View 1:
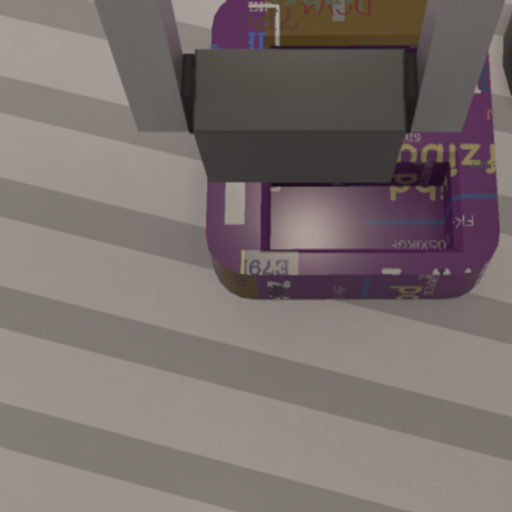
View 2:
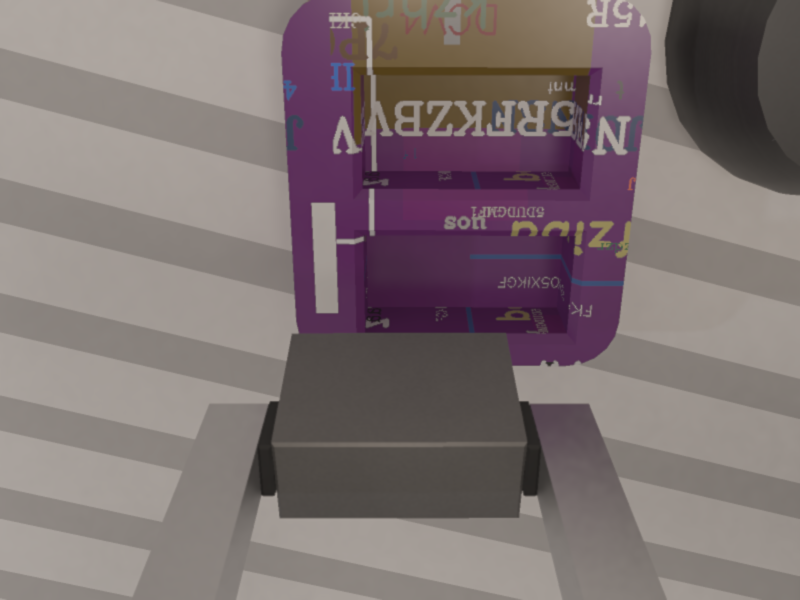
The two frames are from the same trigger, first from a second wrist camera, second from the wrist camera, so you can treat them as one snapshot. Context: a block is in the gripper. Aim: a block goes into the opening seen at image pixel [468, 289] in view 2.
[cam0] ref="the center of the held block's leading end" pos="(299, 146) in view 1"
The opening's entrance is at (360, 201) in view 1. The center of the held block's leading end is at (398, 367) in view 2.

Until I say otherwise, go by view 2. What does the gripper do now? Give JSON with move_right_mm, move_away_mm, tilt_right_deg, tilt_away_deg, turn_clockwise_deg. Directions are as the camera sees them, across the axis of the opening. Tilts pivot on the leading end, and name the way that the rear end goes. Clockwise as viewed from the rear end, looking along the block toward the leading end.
{"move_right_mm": 16.1, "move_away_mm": -0.7, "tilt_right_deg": 0, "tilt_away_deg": -8, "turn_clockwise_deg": 0}

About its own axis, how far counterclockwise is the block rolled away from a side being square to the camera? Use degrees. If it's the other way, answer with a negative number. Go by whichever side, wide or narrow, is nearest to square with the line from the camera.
0
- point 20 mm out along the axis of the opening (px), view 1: (365, 167)
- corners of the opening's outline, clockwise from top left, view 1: (268, 159), (451, 158), (455, 245), (267, 246)
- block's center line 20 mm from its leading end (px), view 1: (299, 113)
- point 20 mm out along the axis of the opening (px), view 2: (474, 325)
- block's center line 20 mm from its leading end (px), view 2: (399, 434)
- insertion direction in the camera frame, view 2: [0.01, -0.41, 0.91]
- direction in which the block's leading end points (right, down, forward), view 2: [0.00, -0.54, 0.84]
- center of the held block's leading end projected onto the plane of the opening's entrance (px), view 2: (400, 296)
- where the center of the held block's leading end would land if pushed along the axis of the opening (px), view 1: (300, 209)
